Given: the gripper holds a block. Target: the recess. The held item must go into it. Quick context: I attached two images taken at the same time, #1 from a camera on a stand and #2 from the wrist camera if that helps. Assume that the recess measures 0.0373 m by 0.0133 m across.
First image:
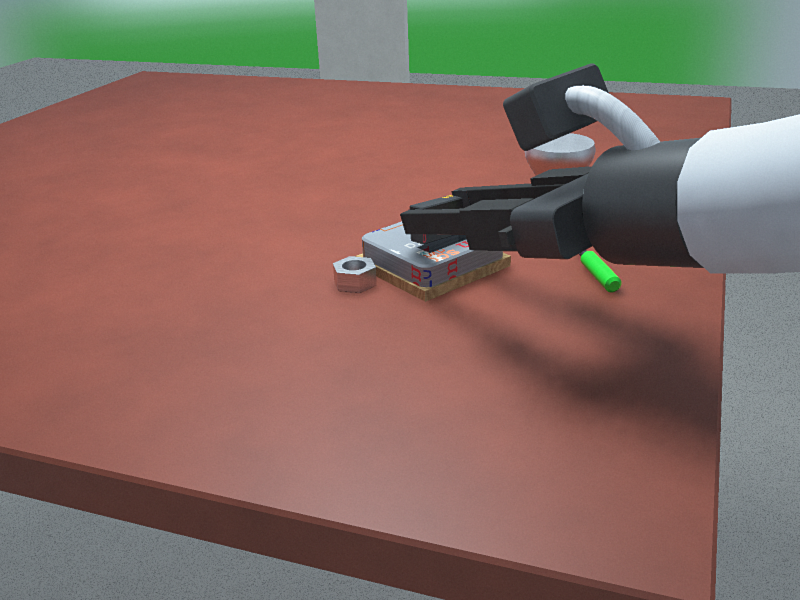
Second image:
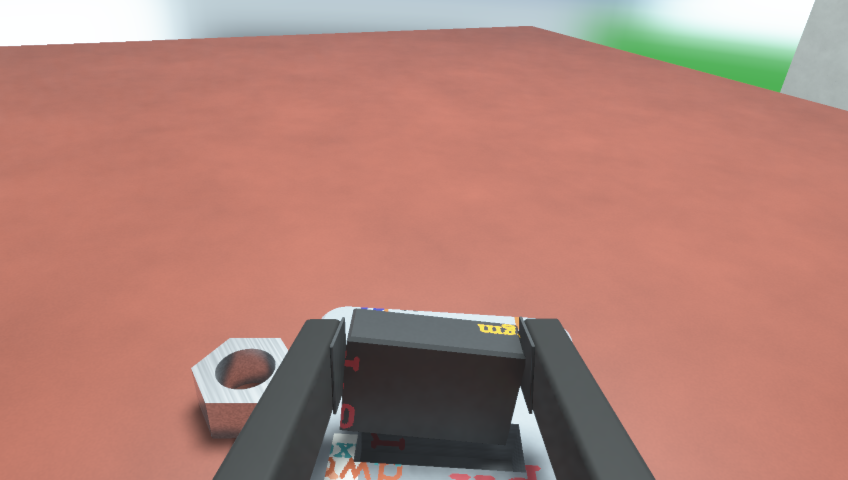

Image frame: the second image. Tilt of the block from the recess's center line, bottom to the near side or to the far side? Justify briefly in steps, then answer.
If it were straight, the block would be seen about 42° from end-on
It's seen about 48° from end-on
Its rear end leans 48 - 42 = 6° to the far side, so its bottom points to the near side
=> Near side
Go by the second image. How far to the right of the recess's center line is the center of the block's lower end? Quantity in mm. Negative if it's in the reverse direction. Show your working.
Bottom at (422, 420), recess at (439, 442)
Gap along the axis ≈ 4.1 mm
Pushed straight in, it lands at (421, 433)
Its miss has a component of 18.8 px left
Scale that way ≈ 4.4 px/mm
Offset = 18.8 / 4.4 = 4.3 mm
=> -4.3
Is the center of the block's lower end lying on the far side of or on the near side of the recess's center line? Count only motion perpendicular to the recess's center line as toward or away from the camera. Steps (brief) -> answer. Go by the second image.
The second image: bottom at (422, 420), recess at (439, 442)
The first image: bottom at (437, 237), recess at (444, 242)
Let g be the gap along the axis, d the offset away from the second image's camera, and s the offset to the right in the second image
s ≈ -4.3 mm
In the second image it looks 4.1 mm out along the axis: 0.64 g + 0.76 d + 0.02 s = 4.1
In the first image it looks 3.3 mm out along the axis: 0.92 g + 0.31 d + 0.25 s = 3.3
Solving: g = 4.0 mm, d = 2.1 mm
=> Far side
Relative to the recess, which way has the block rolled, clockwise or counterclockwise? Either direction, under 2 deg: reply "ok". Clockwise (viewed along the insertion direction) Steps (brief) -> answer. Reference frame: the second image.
Across its bottom, its midline runs from (346, 413) to (498, 427)
Matched to the recess, that would run from (346, 411) to (498, 429)
So it's rolled about 1° counterclockwise
=> ok
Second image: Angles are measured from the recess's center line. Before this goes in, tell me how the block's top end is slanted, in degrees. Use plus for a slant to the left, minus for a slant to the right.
-4°
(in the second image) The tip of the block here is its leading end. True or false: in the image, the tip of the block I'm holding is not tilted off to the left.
False
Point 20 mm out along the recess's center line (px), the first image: (444, 213)
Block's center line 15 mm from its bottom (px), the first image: (436, 215)
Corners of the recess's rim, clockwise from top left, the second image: (361, 414), (518, 424), (526, 472), (353, 461)
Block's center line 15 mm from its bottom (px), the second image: (431, 366)
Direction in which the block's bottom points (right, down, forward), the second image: [-0.12, 0.90, 0.41]
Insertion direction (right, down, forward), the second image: [-0.05, 0.86, 0.50]
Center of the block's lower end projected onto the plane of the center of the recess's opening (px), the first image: (437, 243)
